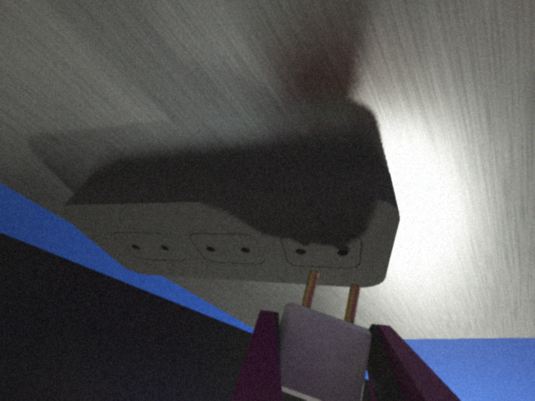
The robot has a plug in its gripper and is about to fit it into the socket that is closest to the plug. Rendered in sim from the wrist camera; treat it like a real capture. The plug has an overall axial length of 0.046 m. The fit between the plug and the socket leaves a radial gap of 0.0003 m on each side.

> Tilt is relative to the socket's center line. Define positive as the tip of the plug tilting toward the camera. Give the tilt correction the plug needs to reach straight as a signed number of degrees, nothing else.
-17
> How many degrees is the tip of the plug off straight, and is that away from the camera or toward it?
17°, toward the camera
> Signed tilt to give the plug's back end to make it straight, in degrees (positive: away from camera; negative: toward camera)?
-17°
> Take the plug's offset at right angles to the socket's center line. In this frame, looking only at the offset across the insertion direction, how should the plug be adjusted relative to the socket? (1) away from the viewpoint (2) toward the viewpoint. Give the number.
2
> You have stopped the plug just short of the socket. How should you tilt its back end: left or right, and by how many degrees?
Right, 12°
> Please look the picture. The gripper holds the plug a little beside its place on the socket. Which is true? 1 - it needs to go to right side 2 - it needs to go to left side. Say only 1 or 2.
2
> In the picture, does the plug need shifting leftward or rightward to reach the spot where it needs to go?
It needs shifting leftward.
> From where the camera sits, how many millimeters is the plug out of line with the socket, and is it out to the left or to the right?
6.3 mm, to the right
